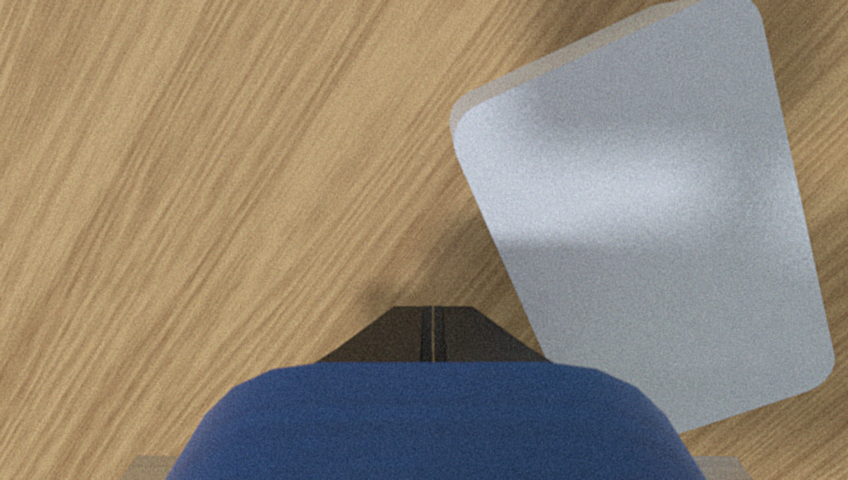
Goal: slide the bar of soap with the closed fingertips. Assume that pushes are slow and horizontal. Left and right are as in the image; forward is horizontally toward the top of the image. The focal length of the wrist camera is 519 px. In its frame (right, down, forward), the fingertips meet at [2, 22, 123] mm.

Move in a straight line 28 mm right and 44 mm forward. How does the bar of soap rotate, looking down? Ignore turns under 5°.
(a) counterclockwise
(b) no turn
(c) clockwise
c

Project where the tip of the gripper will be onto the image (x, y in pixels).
[569, 147]

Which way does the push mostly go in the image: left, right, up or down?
up

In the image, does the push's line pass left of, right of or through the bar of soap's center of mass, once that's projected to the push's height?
Left of it
